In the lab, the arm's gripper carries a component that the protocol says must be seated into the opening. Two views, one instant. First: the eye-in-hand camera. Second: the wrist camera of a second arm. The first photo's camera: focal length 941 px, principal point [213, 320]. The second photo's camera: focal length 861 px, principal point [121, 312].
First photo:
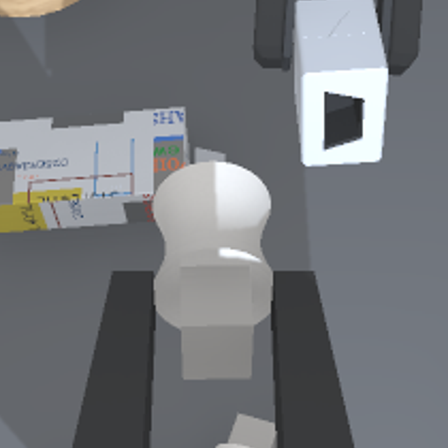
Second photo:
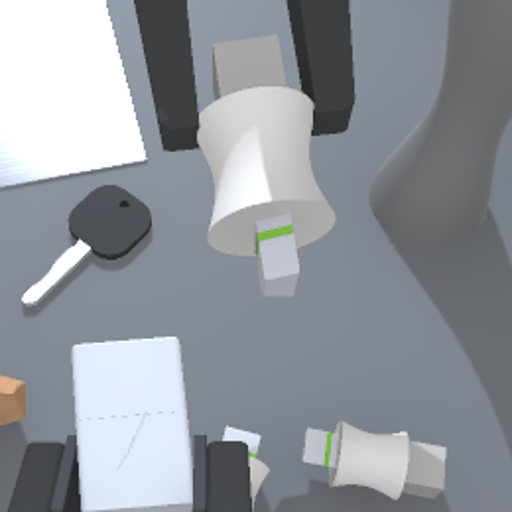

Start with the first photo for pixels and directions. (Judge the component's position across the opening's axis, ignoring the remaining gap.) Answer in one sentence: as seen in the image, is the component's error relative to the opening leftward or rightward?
Its error is leftward.
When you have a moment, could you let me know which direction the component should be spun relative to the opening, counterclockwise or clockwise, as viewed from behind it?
Counterclockwise
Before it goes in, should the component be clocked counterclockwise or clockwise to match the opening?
counterclockwise
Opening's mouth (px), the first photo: [343, 120]
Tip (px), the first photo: [210, 170]
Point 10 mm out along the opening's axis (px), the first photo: [349, 155]
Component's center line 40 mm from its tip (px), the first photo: [216, 337]
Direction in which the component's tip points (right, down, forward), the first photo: [-0.03, -0.77, 0.64]
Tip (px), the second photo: [280, 286]
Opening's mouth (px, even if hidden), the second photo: [126, 361]
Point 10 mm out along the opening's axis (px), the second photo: [121, 302]
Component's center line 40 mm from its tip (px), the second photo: [246, 77]
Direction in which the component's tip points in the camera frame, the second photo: [0.09, 0.94, -0.33]
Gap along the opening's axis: 10.7 mm
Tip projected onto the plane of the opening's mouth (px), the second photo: [289, 349]
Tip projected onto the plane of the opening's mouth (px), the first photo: [209, 132]
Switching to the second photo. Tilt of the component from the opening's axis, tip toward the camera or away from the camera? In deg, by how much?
Away, 1 degree
